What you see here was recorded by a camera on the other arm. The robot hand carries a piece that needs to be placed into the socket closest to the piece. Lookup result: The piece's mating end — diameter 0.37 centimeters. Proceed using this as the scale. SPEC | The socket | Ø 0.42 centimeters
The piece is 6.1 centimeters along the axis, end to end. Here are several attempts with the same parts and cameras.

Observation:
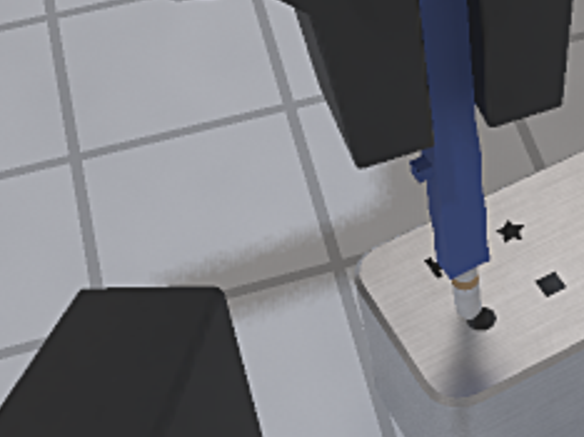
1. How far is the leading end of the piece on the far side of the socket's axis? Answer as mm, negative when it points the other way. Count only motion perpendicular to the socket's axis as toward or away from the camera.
1

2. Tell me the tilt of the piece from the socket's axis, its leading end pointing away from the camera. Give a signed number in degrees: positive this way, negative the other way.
0

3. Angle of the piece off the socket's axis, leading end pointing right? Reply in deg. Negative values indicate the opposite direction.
0

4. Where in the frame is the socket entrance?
[481, 318]

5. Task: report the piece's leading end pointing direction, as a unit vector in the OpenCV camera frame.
[0.02, 0.61, 0.79]

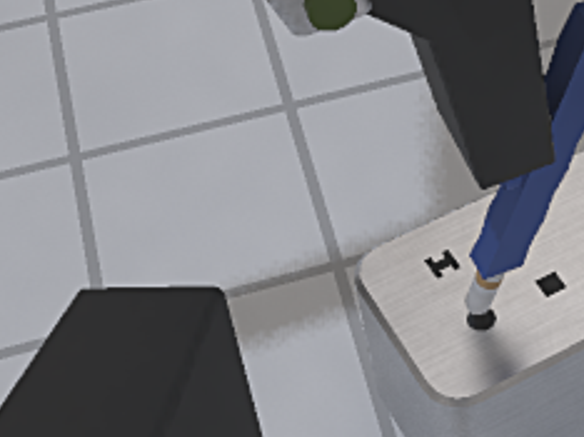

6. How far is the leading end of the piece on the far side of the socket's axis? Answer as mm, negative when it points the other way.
1

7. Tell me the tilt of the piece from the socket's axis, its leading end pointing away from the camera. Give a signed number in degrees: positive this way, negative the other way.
5

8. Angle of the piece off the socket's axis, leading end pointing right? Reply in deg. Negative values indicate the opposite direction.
-16

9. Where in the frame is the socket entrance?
[481, 318]

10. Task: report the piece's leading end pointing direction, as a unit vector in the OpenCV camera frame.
[-0.27, 0.55, 0.79]
